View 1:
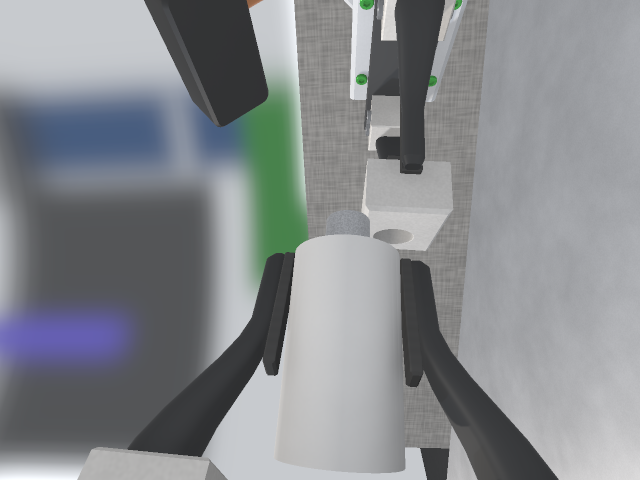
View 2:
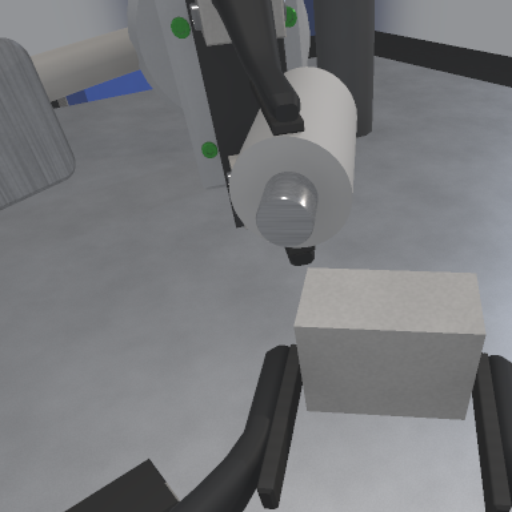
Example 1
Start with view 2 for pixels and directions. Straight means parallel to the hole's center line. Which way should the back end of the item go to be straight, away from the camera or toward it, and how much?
Toward the camera, 1.6 degrees.
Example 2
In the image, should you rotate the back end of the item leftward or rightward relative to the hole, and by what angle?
Rightward, 3.0°
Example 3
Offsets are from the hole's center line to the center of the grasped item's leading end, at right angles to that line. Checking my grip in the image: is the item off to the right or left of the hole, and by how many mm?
Left, 25.3 mm
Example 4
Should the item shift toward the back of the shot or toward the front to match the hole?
Toward the back
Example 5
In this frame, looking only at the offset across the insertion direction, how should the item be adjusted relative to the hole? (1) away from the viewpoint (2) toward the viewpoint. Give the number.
1
